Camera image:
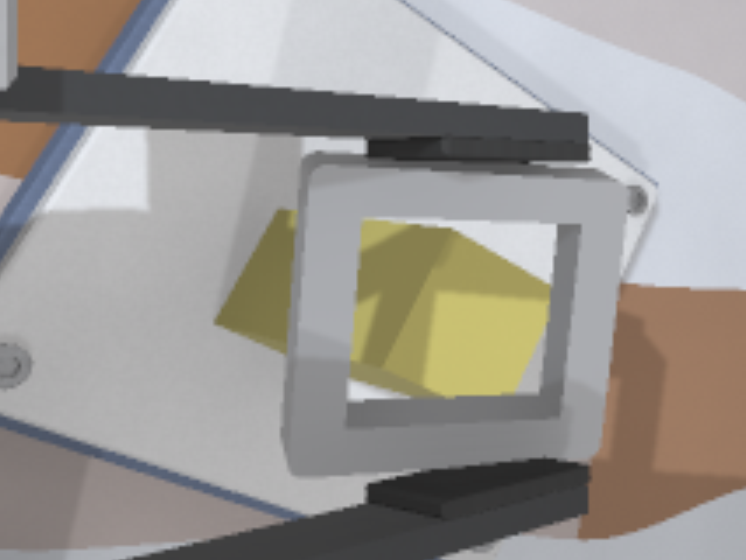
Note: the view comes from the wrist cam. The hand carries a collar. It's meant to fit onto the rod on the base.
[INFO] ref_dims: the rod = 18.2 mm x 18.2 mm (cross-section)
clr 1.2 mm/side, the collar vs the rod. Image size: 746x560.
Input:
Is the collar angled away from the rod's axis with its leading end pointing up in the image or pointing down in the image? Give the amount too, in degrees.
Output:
13 degrees up
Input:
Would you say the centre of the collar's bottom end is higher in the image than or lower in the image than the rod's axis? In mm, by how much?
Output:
2.2 mm higher
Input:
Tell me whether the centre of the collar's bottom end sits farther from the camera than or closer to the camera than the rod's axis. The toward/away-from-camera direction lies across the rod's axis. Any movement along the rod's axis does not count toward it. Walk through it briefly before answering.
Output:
Leading end at (450, 301), rod at (477, 327)
Gap along the axis ≈ 18.8 mm
Pushed straight on, it lands at (358, 284)
Its miss has a component of 125.8 px closer to the camera
Scale that way ≈ 7.67 px/mm
Offset = 125.8 / 7.67 = 16.4 mm
Answer: Closer
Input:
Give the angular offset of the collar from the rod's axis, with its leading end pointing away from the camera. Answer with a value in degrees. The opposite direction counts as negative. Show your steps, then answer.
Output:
Leading end at (450, 301)
10 mm back along its center line: (471, 329)
If it were straight, that would be at (506, 312)
The difference has a component of 25.3 px closer to the camera
At about 8.86 px/mm, that's 25.3 / 8.86 = 2.9 mm
Its rear end leans asin(2.9 / 10) = 17° that way, so its leading end points farther from the camera
Answer: 17
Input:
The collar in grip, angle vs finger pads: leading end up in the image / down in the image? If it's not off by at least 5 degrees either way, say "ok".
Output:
Up
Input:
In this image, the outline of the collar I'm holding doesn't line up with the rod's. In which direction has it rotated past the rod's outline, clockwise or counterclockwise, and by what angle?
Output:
Counterclockwise, 28°.
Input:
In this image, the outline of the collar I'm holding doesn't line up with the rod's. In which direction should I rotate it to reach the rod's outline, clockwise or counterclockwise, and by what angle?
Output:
Clockwise, 28°.
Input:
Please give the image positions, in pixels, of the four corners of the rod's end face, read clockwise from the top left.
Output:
(452, 228), (561, 291), (501, 421), (381, 368)
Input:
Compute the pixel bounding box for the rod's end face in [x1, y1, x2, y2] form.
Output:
[381, 228, 561, 421]
